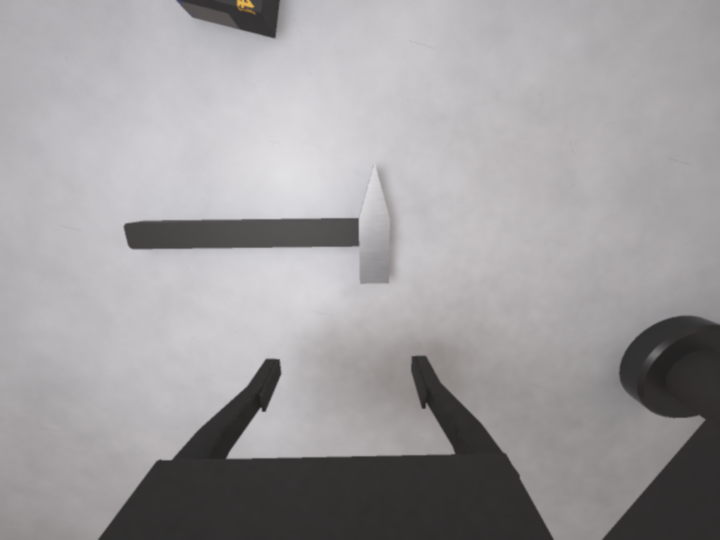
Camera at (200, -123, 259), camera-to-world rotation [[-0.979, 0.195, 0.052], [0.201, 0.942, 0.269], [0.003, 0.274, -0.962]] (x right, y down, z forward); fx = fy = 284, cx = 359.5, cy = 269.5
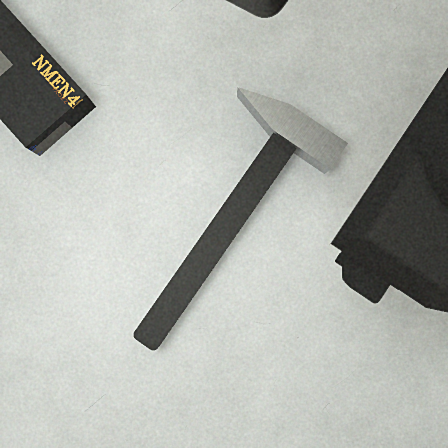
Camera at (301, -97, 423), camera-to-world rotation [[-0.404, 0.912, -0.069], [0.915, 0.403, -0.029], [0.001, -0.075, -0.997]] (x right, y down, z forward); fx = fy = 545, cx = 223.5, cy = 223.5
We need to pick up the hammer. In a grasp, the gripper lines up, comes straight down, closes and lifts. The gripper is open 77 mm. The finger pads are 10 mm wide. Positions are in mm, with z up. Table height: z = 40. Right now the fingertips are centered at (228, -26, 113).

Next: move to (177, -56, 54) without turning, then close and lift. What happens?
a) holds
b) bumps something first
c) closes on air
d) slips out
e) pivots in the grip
a

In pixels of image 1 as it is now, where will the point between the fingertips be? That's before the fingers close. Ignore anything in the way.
(407, 272)

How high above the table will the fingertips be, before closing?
14 mm

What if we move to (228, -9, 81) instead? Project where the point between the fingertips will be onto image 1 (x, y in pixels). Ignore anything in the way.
(353, 357)

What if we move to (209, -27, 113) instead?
(376, 357)

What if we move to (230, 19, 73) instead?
(358, 384)
